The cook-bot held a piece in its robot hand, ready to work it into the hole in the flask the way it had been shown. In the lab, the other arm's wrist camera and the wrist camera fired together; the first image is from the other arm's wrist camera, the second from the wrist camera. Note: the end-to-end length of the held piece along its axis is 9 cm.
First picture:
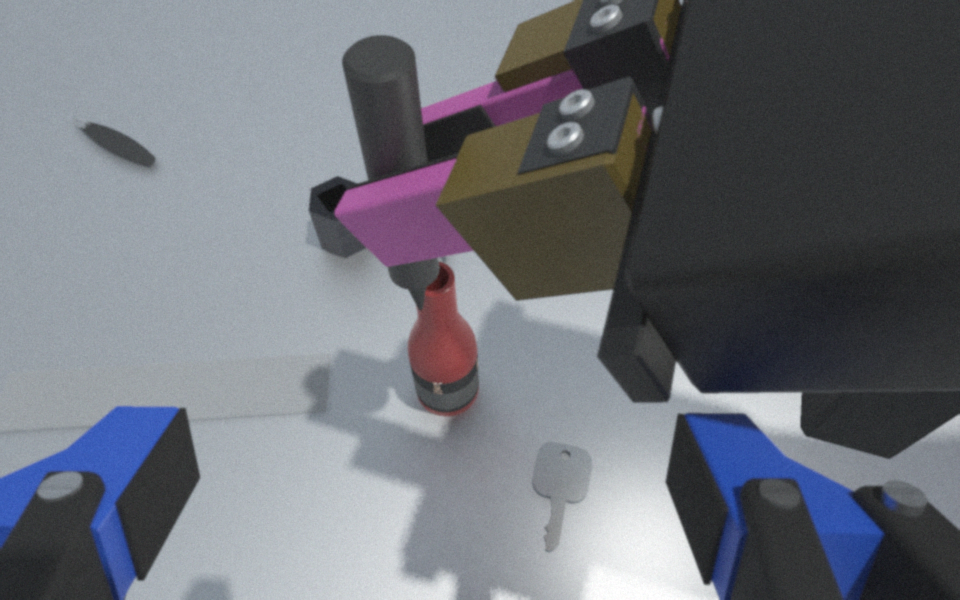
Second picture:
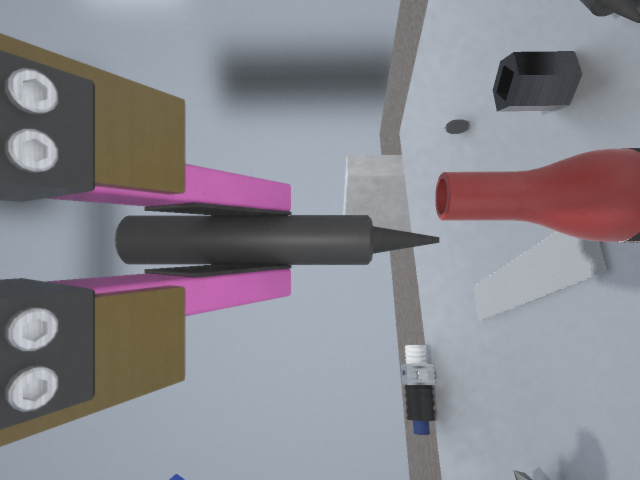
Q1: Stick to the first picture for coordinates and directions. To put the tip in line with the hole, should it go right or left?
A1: Right

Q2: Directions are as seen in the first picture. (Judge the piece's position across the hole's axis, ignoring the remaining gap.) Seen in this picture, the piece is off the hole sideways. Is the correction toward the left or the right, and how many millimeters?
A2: Toward the right, 5.2 mm

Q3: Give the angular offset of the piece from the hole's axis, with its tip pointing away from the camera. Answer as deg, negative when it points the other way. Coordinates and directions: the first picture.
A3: 0.1

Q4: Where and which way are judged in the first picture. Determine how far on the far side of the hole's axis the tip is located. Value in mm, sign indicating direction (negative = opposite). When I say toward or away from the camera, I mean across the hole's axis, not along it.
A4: -11.3

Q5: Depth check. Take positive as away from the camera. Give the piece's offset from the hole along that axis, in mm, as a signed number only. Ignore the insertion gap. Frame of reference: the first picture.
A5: -11.3
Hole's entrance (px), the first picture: (432, 277)
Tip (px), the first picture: (420, 308)
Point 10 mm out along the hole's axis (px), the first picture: (430, 258)
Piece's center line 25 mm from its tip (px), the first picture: (412, 258)
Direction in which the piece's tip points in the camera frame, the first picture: [0.02, 0.55, 0.84]
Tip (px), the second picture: (438, 239)
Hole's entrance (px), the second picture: (441, 196)
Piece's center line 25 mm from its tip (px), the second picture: (350, 239)
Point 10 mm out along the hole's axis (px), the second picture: (406, 196)
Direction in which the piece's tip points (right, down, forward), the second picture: [1.00, 0.00, -0.02]
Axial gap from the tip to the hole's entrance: 0.9 mm
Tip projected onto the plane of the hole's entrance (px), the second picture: (442, 239)
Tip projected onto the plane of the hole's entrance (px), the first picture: (420, 309)
